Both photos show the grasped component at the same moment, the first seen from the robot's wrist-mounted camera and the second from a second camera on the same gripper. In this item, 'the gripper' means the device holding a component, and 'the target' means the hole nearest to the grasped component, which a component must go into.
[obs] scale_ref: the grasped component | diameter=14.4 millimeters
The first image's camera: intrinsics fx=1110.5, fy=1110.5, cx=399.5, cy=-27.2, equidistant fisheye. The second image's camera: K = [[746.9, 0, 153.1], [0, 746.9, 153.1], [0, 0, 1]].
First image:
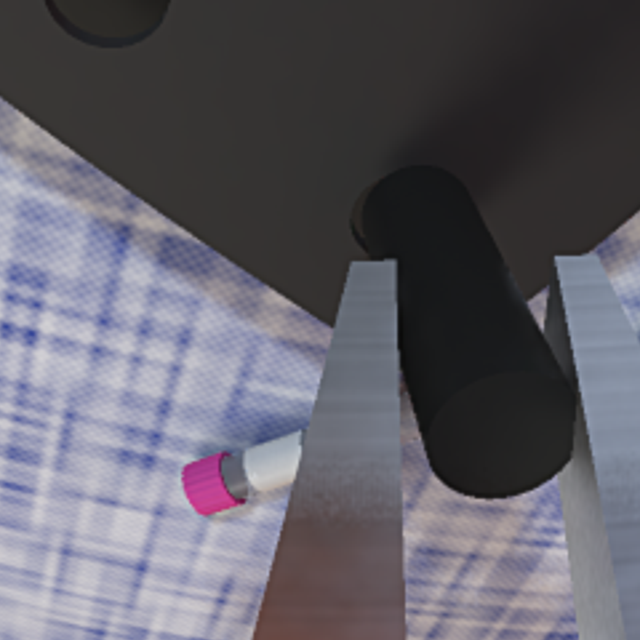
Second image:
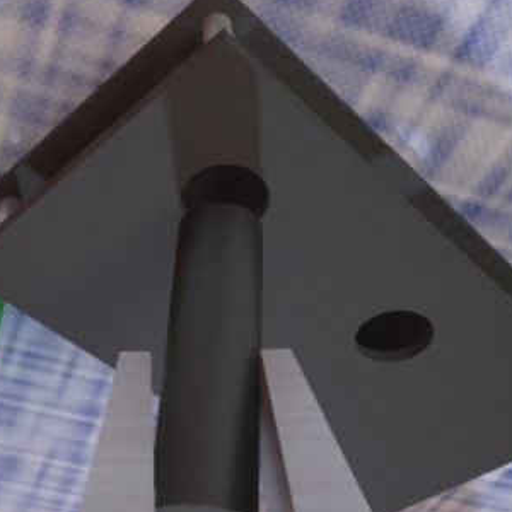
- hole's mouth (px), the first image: (409, 219)
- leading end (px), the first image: (417, 217)
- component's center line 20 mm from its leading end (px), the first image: (447, 293)
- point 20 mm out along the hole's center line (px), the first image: (422, 322)
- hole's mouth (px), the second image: (224, 200)
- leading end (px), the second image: (220, 229)
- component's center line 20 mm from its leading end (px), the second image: (214, 334)
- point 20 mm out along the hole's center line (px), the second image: (232, 284)
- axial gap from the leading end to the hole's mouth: 0.0039 m
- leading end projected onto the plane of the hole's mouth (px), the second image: (219, 214)
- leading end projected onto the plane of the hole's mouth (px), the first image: (415, 199)

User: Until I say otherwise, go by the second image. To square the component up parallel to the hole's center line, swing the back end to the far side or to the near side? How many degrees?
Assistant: near side, 10.8°

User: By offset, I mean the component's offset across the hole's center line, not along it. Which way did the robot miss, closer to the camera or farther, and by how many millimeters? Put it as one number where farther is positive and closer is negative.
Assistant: +3.2 mm

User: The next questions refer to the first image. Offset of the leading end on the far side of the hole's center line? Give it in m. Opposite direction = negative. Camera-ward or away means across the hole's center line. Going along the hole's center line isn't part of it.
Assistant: -0.0032

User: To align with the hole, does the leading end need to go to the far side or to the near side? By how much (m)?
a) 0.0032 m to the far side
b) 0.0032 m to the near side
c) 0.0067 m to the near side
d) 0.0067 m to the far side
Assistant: a
